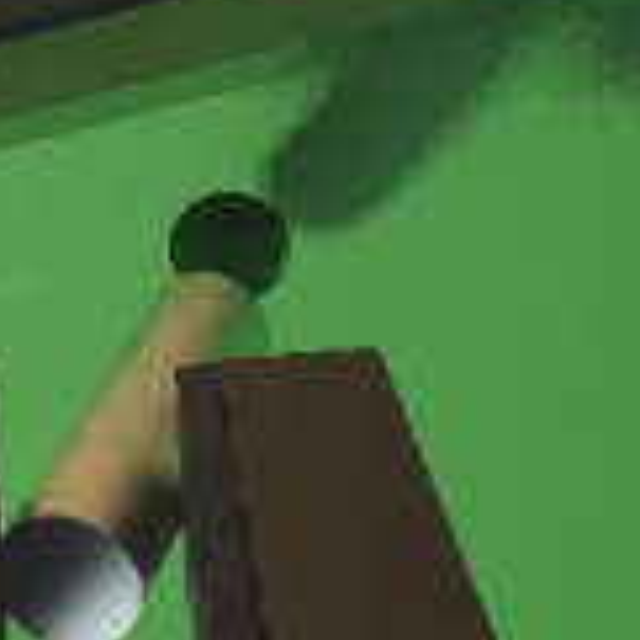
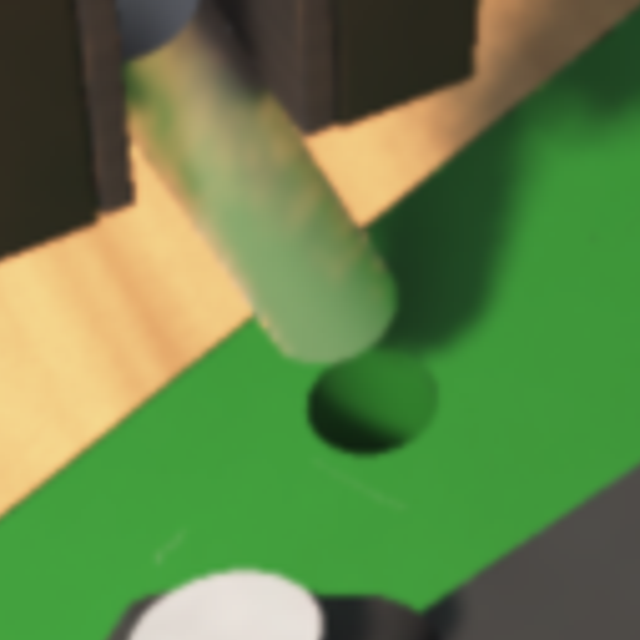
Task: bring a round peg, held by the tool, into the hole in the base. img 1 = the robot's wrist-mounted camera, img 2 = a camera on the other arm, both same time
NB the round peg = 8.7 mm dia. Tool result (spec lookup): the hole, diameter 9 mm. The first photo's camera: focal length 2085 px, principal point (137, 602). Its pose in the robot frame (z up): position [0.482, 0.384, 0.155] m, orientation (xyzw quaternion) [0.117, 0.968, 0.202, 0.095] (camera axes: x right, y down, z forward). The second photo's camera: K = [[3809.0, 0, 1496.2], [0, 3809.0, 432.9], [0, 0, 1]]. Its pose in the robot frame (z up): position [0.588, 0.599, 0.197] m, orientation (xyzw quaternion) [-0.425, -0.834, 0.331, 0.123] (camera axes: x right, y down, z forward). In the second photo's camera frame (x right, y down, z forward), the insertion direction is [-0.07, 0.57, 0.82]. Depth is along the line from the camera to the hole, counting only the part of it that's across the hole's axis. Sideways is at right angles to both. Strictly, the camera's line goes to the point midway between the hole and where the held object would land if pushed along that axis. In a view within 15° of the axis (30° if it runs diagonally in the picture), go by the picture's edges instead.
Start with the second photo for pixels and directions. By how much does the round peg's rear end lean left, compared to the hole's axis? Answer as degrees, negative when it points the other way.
11
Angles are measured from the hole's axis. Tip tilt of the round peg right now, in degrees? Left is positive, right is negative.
-11°
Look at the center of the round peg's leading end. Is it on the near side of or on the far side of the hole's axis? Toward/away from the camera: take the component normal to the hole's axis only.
near side
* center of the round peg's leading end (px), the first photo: (207, 332)
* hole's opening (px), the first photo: (229, 248)
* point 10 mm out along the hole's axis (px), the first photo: (222, 311)
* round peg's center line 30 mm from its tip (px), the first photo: (82, 553)
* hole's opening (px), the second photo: (372, 401)
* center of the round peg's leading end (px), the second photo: (332, 308)
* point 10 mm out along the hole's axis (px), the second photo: (347, 316)
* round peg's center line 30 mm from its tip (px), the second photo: (150, 39)
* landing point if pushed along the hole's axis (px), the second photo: (364, 412)
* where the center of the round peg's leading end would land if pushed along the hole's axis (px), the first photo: (217, 254)
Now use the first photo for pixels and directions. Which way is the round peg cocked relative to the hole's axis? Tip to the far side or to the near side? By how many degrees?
far side, 2°
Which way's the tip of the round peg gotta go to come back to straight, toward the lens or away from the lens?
Toward
